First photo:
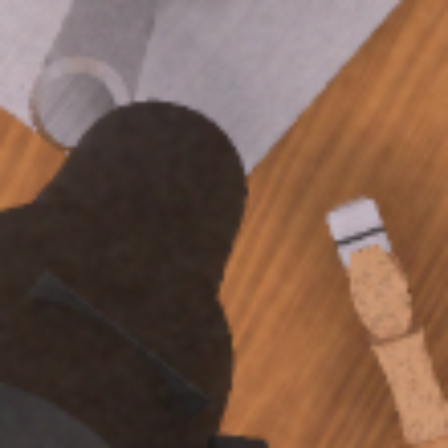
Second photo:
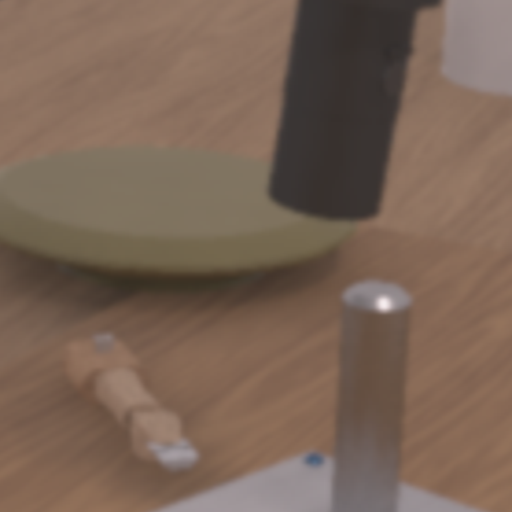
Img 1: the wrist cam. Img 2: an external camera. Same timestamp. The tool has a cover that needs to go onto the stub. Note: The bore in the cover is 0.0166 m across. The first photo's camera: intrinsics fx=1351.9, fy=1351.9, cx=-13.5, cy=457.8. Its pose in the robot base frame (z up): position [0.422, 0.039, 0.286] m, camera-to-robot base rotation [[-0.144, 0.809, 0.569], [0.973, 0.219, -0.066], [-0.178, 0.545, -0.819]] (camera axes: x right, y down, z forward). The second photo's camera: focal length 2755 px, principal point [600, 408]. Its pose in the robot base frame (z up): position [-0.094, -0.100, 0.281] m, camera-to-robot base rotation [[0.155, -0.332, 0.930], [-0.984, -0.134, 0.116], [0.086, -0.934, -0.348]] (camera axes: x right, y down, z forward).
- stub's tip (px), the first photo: [77, 110]
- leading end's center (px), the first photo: [156, 189]
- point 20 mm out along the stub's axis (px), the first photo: [60, 157]
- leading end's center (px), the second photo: [323, 202]
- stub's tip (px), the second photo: [377, 290]
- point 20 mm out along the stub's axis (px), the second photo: [382, 207]
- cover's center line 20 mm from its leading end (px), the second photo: [338, 119]
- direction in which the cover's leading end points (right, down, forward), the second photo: [-0.20, 0.92, 0.35]
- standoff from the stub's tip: 19 mm
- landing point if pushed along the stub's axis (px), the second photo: [319, 279]
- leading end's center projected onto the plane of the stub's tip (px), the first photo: [165, 143]
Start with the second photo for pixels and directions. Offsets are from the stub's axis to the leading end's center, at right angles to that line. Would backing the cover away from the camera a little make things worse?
Yes
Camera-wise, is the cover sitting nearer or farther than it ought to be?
farther
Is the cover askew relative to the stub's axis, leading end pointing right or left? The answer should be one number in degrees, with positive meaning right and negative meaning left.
-7
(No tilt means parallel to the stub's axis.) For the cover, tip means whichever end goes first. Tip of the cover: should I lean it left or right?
Right.
